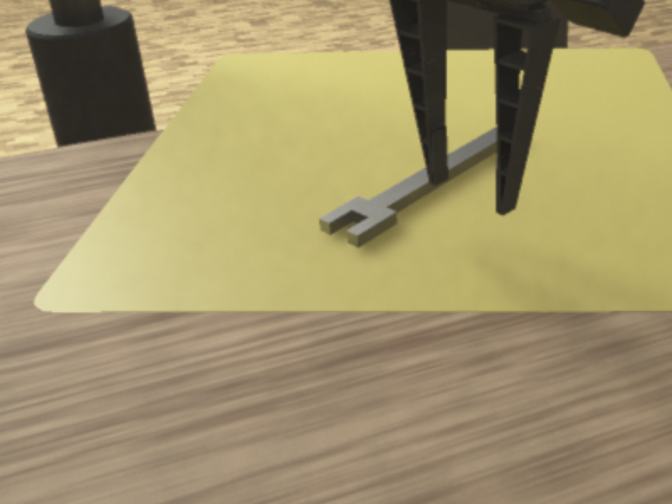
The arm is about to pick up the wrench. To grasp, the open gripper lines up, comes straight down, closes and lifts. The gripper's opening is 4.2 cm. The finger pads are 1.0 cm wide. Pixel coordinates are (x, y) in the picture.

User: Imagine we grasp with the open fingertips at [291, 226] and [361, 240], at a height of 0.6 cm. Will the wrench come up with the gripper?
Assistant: No.
